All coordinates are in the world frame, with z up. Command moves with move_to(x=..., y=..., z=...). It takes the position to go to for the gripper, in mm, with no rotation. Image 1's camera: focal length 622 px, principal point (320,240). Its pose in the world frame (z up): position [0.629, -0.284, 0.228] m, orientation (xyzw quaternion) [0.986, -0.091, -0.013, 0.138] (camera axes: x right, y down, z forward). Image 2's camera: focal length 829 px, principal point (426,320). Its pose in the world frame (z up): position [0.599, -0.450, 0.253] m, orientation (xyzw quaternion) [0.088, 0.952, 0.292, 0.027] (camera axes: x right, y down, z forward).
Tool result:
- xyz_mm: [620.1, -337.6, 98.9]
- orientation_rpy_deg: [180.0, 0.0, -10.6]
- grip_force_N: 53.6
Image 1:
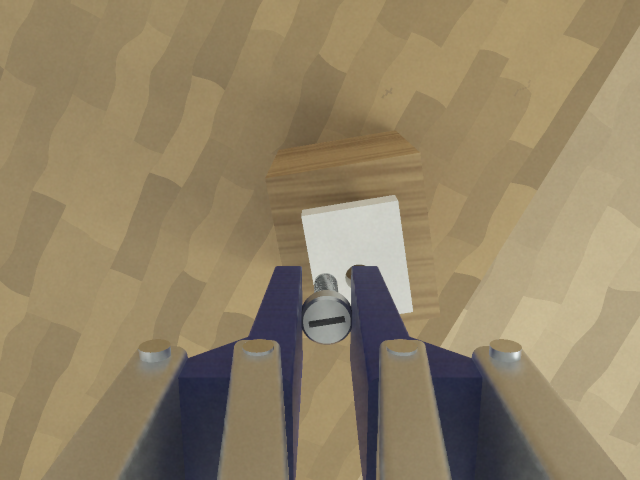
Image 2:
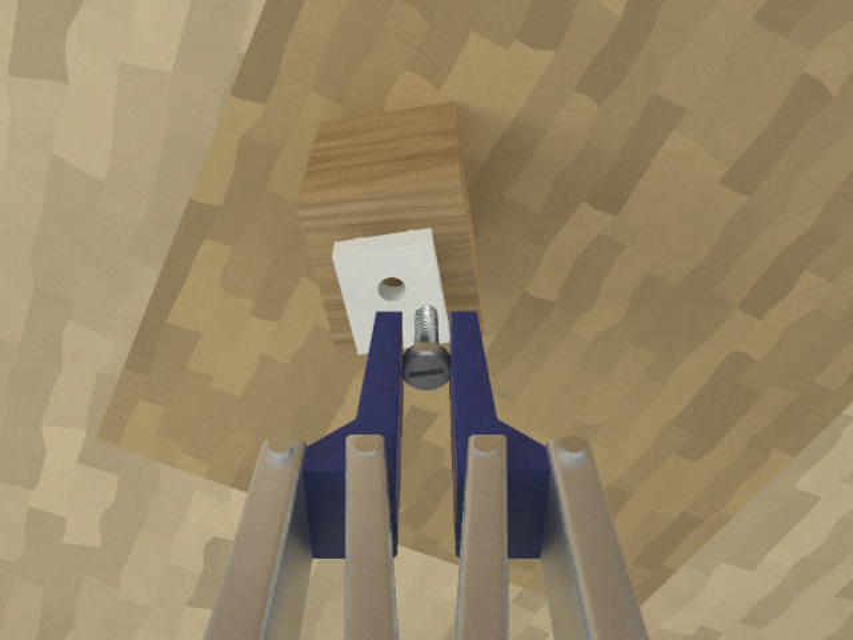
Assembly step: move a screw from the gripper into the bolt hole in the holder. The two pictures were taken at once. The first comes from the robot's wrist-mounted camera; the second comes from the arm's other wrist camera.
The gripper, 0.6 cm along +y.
move_to(x=620.1, y=-331.6, z=98.9)

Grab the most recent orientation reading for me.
[180.0, 0.0, -10.6]
